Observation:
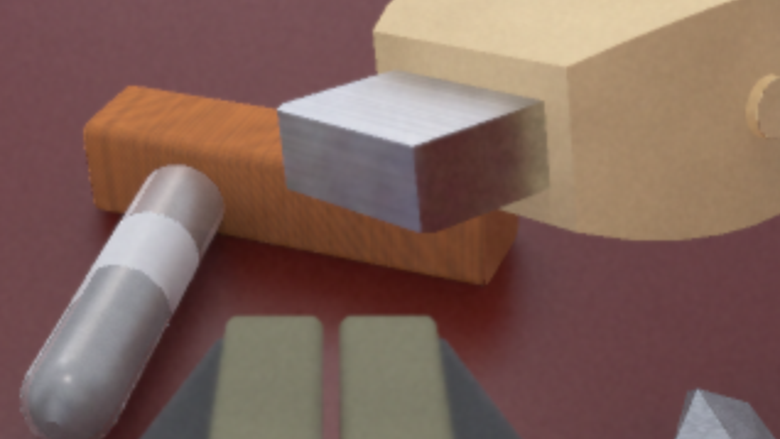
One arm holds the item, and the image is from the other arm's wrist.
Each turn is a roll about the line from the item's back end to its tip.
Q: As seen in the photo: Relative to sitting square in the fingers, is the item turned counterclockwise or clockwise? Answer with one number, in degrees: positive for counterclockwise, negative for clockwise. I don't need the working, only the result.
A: 12
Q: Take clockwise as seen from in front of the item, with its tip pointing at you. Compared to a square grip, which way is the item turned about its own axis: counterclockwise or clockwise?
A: counterclockwise
